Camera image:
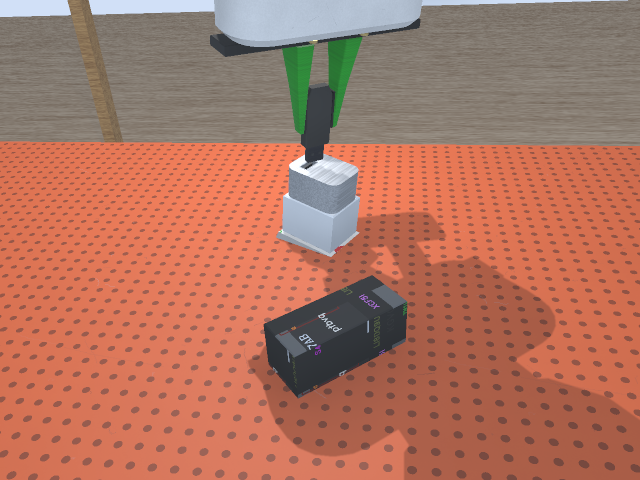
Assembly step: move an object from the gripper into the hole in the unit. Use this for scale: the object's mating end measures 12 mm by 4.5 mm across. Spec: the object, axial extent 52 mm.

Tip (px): (313, 159)
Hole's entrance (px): (308, 164)
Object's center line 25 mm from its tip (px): (315, 125)
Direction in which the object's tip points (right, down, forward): [-0.05, 0.79, 0.61]
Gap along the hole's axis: 5.1 mm
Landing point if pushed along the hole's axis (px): (313, 166)
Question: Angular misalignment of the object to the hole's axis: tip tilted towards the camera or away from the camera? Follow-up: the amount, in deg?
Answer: 0 degrees
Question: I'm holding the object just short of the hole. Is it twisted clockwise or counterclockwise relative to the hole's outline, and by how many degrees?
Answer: Clockwise, 23 degrees.
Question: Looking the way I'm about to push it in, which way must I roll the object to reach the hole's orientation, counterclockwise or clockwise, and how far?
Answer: Counterclockwise, 23°.
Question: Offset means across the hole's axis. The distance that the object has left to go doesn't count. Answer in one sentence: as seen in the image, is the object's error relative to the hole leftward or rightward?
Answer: Its error is rightward.
